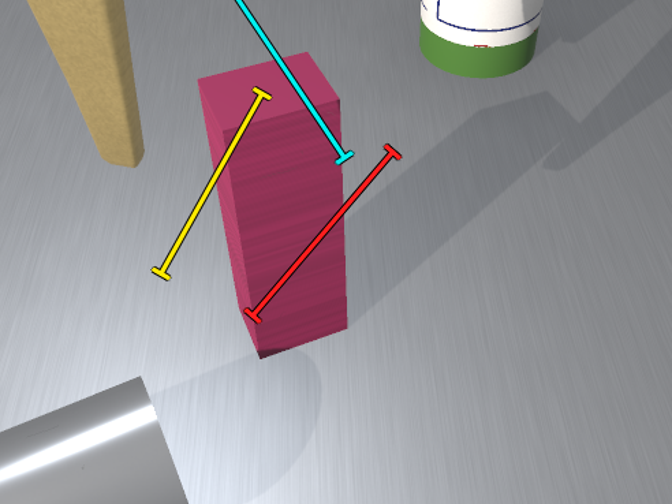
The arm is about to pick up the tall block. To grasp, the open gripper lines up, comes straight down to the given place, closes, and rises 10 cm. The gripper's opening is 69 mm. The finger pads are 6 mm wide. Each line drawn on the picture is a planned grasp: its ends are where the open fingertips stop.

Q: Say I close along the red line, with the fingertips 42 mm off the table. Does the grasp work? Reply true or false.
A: false
